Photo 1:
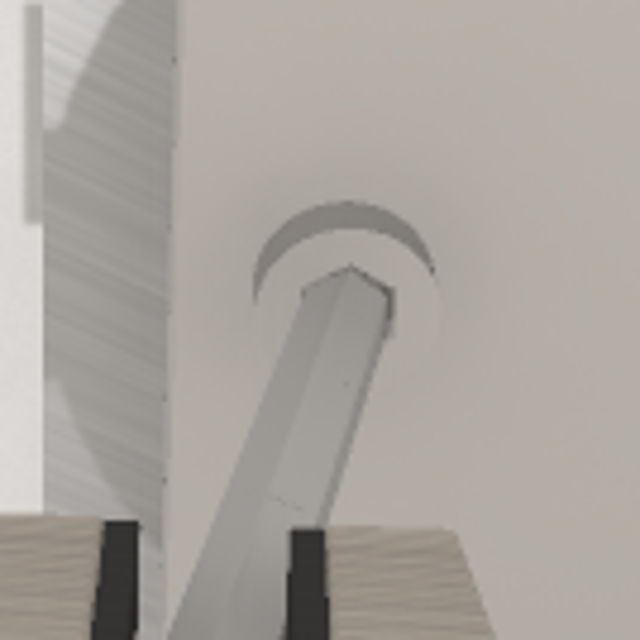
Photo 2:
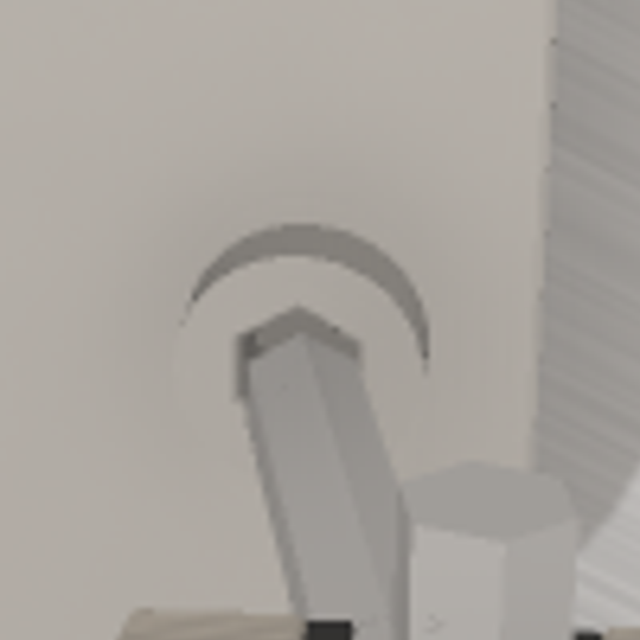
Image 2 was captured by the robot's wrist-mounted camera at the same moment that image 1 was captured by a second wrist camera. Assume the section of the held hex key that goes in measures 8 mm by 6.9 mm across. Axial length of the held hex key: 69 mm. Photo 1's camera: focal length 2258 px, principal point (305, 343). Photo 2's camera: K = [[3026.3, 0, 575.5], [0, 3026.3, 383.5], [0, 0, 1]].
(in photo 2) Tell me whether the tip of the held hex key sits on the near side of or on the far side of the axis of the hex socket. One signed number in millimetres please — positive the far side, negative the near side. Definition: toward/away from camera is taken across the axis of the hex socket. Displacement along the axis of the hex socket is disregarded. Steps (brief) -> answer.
Photo 2: tip at (300, 387), hex socket at (298, 373)
Photo 1: tip at (346, 311), hex socket at (348, 314)
Let g be the gap along the axis, d the offset away from photo 2's camera, and s the offset to the right in photo 2
s ≈ 0.3 mm
In photo 2 it looks 0.9 mm out along the axis: 0.4 g + 0.92 d = 0.9
In photo 1 it looks -0.3 mm out along the axis: 0.44 g - 0.83 d - 0.34 s = -0.3
Solving: g = 0.8 mm, d = 0.6 mm
Final answer: 0.6

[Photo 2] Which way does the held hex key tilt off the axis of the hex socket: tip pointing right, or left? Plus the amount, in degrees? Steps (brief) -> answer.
Tip at (300, 387)
30 mm back along its center line: (362, 603)
If it were straight, that would be at (248, 602)
The difference has a component of 111.0 px right
At about 18.33 px/mm, that's 111.0 / 18.33 = 6.1 mm
Its back end leans asin(6.1 / 30) = 12° that way, so its tip points left
Final answer: 12 deg left

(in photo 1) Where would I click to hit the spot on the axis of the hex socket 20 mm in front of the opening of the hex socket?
(363, 426)

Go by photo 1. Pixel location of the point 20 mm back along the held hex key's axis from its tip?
(308, 418)

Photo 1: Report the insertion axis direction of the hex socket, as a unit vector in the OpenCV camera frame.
[-0.04, -0.44, 0.90]

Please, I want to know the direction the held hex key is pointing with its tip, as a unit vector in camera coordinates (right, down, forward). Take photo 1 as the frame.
[0.16, -0.43, 0.89]

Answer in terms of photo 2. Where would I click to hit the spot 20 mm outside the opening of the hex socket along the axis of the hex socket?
(265, 506)

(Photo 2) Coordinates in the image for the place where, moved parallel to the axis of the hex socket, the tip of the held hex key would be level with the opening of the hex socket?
(301, 383)

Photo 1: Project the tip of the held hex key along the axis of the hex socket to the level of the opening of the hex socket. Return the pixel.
(346, 307)

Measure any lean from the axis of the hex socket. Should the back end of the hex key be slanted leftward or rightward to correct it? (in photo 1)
It should be slanted rightward.

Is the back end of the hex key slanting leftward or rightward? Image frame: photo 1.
It slants leftward.
